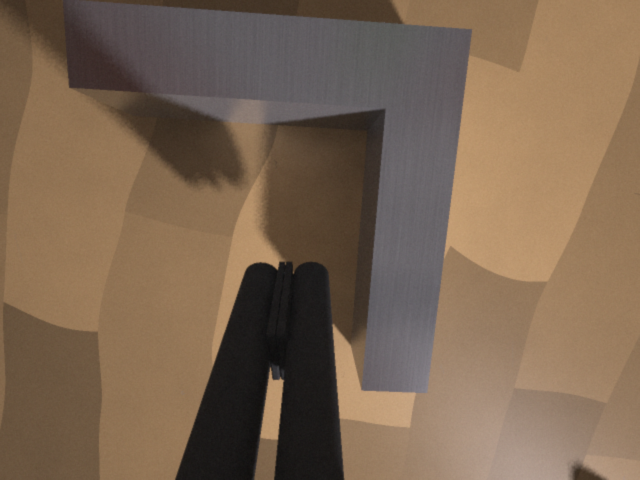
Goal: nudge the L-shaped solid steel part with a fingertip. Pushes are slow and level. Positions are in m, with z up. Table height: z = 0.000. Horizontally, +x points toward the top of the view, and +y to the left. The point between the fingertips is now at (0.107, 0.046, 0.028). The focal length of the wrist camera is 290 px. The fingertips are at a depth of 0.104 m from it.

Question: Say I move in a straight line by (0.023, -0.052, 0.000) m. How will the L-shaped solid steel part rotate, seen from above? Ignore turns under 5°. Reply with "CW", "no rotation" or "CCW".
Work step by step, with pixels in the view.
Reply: The push goes from (287, 281) to (436, 216).
In the view, it goes mostly right.
The center of mass is at (332, 160). Projected to the push's height, it's at (334, 156).
The push's line passes below the center of mass.
Pushing right, below the center of mass, turns it counterclockwise.
Answer: CCW

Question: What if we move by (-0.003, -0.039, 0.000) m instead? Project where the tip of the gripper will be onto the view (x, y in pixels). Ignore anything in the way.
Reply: (394, 289)
